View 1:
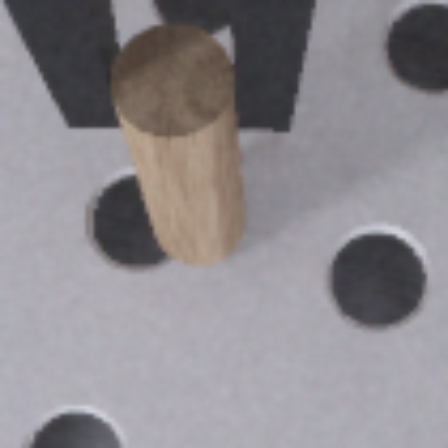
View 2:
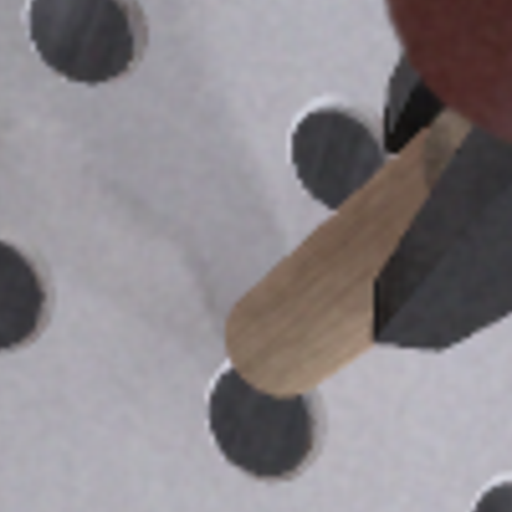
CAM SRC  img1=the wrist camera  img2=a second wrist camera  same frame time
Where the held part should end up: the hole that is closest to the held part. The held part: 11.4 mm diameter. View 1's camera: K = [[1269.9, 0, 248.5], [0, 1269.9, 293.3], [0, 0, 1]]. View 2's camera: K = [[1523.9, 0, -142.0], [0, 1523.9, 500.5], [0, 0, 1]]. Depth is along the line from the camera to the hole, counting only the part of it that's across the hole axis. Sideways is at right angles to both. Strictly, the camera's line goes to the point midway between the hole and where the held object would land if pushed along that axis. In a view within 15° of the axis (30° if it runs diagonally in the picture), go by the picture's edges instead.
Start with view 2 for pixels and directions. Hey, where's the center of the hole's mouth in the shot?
x=266, y=416
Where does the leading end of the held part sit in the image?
x=280, y=340
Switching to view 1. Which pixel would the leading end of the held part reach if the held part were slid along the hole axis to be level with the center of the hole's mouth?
x=199, y=223
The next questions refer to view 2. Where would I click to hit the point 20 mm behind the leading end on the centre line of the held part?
x=368, y=270
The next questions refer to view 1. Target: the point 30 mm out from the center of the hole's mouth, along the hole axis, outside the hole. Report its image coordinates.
x=107, y=165
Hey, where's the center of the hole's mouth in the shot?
x=138, y=219
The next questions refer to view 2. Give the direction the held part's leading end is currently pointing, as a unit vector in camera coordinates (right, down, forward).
[-0.11, 0.20, 0.97]
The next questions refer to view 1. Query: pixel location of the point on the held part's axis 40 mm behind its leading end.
x=172, y=85
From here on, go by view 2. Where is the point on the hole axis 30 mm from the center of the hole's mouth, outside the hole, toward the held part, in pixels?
x=456, y=326
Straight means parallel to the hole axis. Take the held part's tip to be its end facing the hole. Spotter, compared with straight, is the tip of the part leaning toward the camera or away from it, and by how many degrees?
Away from the camera, 7°
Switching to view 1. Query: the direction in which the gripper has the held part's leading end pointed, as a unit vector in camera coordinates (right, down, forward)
[0.02, 0.26, 0.97]
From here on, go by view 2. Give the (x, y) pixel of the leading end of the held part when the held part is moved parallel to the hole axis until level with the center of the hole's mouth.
x=275, y=343
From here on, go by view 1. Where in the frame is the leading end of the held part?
x=199, y=221
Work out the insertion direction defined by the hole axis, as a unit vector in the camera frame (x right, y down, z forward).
[0.02, 0.12, 0.99]
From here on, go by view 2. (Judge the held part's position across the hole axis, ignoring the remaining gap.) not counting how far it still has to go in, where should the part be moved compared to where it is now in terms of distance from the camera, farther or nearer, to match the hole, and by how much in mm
nearer, 4.8 mm
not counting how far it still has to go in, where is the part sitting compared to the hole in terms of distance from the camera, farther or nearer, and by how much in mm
farther, 4.8 mm
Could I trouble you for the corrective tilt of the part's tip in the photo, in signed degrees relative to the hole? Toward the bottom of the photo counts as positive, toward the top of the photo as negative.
-4°
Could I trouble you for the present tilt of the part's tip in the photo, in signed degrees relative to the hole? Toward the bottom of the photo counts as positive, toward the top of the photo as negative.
+4°
